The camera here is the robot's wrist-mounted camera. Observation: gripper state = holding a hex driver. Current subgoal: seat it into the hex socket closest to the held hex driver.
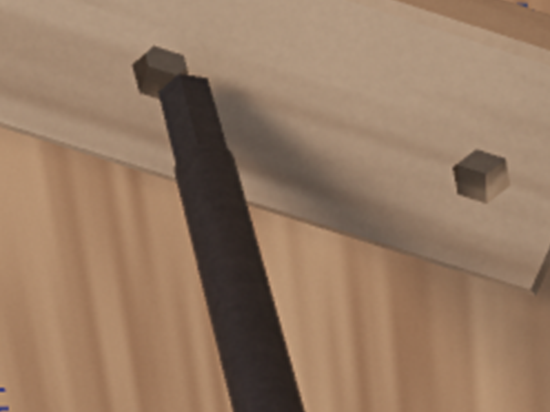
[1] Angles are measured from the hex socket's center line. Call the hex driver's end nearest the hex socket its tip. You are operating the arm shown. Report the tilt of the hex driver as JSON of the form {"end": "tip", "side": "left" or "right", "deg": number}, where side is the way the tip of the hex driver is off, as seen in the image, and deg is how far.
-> {"end": "tip", "side": "left", "deg": 18.7}
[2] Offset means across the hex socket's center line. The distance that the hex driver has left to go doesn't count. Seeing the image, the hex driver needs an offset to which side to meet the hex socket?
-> The left
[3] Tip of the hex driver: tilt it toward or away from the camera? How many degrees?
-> Away, 9.3°
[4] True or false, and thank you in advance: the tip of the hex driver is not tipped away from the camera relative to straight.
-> True
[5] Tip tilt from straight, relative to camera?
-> 9.3° toward the camera.
